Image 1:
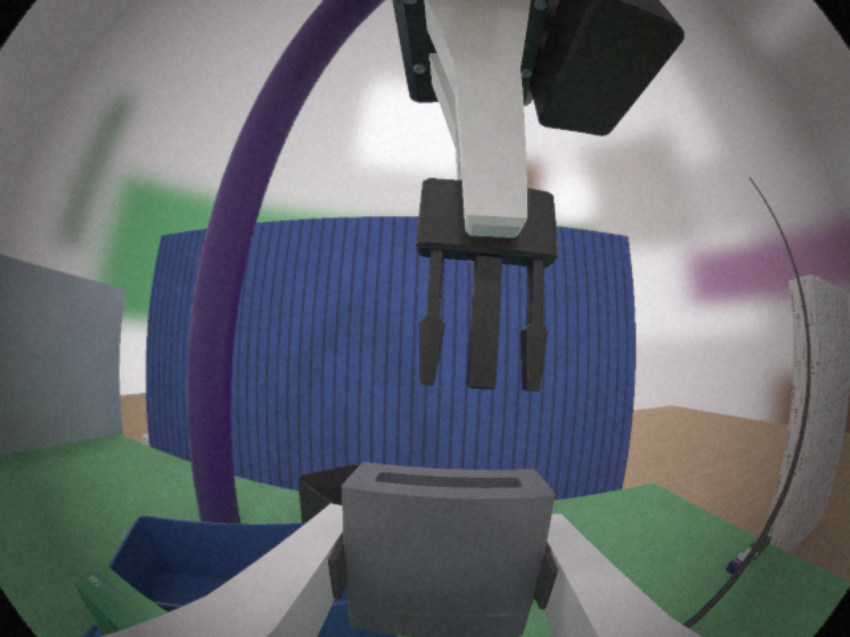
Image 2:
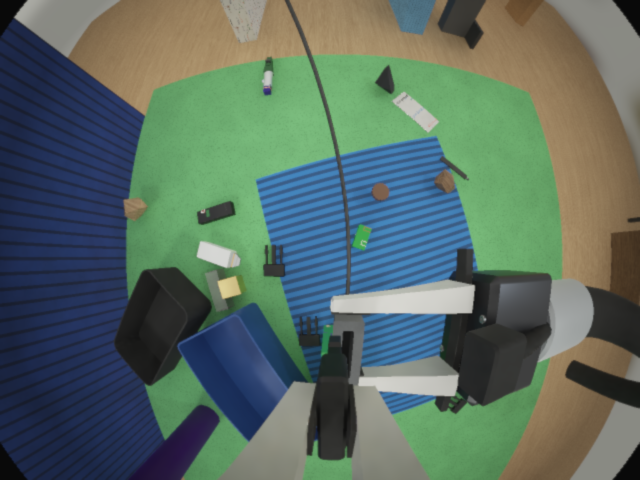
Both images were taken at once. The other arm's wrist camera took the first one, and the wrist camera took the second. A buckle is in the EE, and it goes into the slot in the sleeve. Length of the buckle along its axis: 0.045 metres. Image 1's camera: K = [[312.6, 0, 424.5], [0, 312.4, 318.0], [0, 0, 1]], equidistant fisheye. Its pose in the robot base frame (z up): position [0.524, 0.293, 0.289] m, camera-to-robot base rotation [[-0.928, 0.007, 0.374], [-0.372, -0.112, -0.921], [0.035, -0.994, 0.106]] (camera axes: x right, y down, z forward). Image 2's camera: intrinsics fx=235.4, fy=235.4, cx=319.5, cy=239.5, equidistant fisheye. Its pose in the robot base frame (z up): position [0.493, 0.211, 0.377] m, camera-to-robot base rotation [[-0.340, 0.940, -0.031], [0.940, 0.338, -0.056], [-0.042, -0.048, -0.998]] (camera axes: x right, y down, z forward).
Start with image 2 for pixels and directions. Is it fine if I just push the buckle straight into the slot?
Not yet. Tilt the buckle's tail end 2 degrees away from the viewer, pivoting on its tip. Twist it 3 degrees clockwise, as seen from its tail end. Move the buckle 0.0055 m to the right and 0.0059 m away from the viewer. Then guide it straight in.
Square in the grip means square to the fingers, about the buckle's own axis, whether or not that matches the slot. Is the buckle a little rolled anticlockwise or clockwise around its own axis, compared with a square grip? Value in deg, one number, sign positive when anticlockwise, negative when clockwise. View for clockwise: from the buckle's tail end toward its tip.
3
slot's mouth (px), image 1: [448, 481]
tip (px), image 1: [480, 388]
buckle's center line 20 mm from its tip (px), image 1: [486, 292]
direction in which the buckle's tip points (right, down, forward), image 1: [-0.08, 0.99, -0.14]
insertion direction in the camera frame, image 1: [-0.04, 0.99, -0.14]
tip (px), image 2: [334, 361]
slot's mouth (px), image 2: [346, 355]
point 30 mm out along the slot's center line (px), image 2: [348, 386]
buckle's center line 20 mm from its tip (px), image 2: [334, 383]
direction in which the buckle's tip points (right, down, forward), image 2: [0.07, 0.09, 0.99]
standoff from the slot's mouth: 0.0182 m
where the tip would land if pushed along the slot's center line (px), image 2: [335, 345]
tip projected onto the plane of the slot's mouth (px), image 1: [474, 472]
